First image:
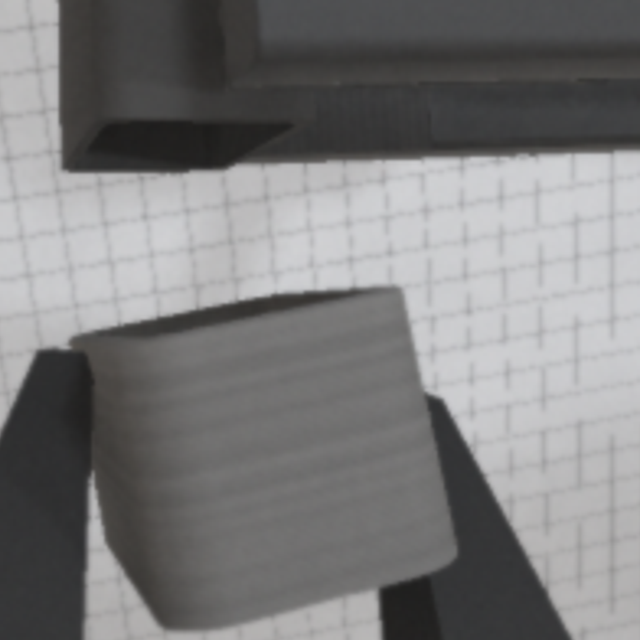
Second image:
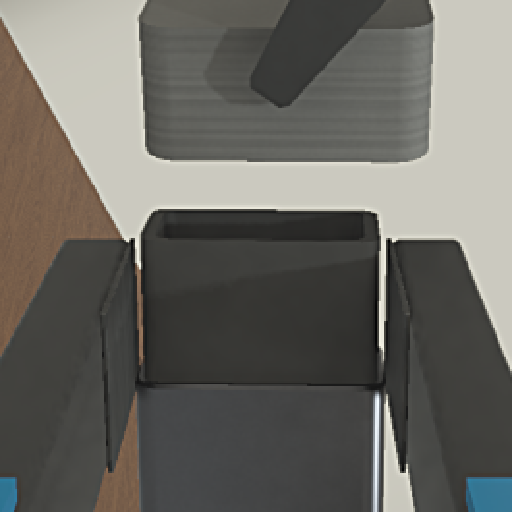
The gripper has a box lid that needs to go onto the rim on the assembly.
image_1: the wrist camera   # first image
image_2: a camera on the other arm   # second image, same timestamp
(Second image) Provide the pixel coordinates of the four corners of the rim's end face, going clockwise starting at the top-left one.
(153, 208), (376, 209), (381, 242), (137, 239)
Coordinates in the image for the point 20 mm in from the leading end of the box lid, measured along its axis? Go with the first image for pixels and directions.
(257, 542)
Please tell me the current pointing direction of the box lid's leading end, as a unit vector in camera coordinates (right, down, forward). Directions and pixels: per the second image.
[0.00, 0.91, 0.41]
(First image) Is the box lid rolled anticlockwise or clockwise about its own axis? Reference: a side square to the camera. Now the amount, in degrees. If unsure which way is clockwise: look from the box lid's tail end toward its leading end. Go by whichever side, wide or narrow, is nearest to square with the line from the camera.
Clockwise, 12°
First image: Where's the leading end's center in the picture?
(212, 313)
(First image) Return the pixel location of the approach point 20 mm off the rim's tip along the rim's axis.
(177, 368)
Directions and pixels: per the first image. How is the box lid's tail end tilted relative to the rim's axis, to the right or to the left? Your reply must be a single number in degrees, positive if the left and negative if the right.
-9
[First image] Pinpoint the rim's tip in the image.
(171, 149)
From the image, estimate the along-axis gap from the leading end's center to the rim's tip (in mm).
15.2 mm
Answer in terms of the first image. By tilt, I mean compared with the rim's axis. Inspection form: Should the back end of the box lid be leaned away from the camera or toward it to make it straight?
The back end should be leaned 2° toward the camera.
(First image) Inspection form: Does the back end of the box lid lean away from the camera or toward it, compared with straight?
The back end leans 2° away from the camera.
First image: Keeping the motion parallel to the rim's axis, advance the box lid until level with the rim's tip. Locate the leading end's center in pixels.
(207, 142)
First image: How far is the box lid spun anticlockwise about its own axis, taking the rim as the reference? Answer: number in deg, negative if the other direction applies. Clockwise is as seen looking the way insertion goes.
0
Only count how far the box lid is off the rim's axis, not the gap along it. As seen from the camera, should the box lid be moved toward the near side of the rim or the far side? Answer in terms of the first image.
far
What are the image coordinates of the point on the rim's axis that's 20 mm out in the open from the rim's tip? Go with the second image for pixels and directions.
(261, 99)
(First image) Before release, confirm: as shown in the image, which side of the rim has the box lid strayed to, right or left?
Right
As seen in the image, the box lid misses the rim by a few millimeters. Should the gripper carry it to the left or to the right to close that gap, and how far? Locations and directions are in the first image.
To the left, 3.3 mm
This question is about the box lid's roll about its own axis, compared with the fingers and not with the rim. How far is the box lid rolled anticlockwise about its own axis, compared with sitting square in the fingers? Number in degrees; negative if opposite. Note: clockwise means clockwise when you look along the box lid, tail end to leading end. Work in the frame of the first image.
0
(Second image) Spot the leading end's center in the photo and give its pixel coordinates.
(287, 133)
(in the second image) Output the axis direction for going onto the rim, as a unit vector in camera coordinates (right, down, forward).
[0.00, 0.97, 0.25]
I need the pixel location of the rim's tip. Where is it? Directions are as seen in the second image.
(261, 224)
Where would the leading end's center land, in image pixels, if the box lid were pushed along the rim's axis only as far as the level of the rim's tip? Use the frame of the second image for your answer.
(287, 229)
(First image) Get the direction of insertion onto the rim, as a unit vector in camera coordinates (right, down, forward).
[-0.03, -0.99, 0.13]
